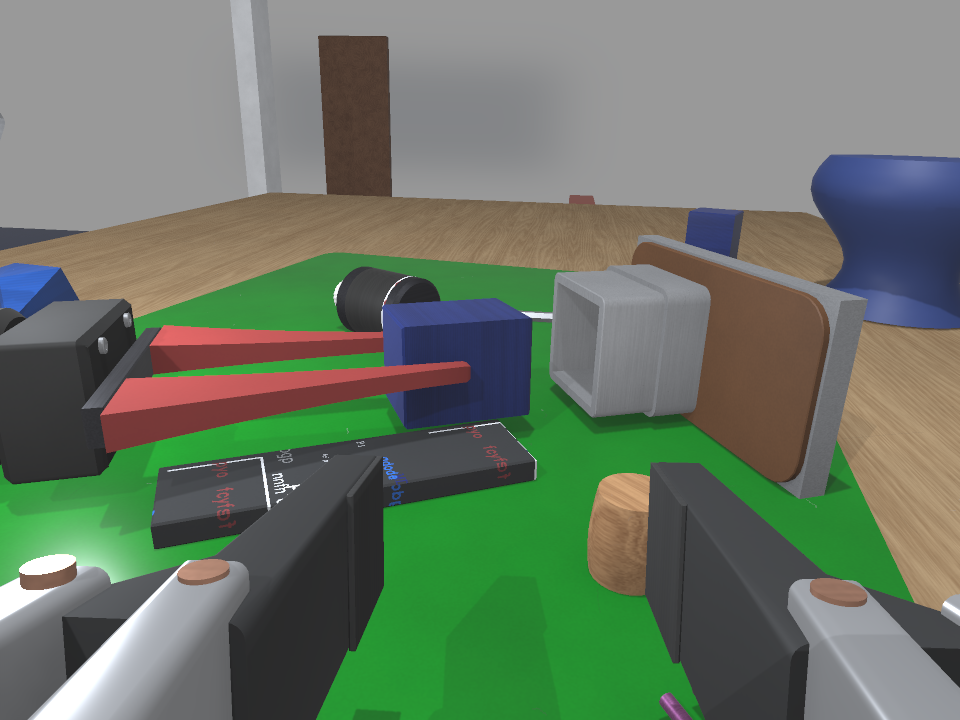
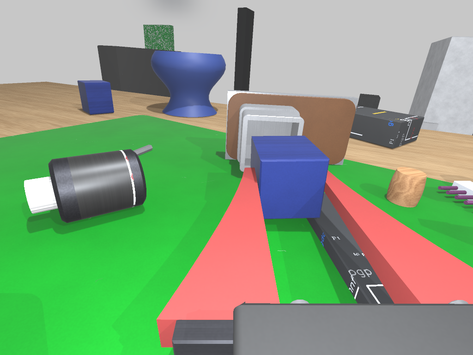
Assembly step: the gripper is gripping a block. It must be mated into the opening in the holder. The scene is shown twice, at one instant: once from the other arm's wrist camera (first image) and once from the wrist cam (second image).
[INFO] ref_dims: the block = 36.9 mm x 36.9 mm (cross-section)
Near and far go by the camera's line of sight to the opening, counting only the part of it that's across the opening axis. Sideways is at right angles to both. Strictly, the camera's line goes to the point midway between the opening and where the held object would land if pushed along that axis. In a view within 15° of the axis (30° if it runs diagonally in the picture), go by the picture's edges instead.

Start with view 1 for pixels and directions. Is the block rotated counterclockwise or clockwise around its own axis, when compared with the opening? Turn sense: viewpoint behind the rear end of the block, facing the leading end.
counterclockwise
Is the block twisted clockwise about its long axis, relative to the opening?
no
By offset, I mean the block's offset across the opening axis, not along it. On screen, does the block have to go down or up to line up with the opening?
Up
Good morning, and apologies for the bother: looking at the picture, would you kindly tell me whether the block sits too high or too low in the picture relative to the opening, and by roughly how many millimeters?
Too low, by 2.9 mm
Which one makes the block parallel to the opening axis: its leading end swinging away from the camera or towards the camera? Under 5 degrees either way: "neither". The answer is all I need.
neither
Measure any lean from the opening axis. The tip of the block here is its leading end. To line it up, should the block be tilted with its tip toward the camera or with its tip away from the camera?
Tilt it 3° with its tip toward the camera.
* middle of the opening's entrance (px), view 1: (573, 342)
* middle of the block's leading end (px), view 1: (513, 353)
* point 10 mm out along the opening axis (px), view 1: (550, 343)
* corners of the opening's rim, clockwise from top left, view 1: (557, 281), (599, 306), (590, 407), (552, 371)
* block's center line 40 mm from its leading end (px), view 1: (412, 362)
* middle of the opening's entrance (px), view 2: (270, 146)
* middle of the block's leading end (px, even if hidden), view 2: (276, 160)
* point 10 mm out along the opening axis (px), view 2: (272, 150)
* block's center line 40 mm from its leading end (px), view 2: (289, 185)
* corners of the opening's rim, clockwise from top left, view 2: (247, 119), (299, 122), (291, 170), (244, 167)
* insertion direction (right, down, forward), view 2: [0.00, -0.41, 0.91]
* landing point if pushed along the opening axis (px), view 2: (271, 149)
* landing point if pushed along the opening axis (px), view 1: (574, 349)
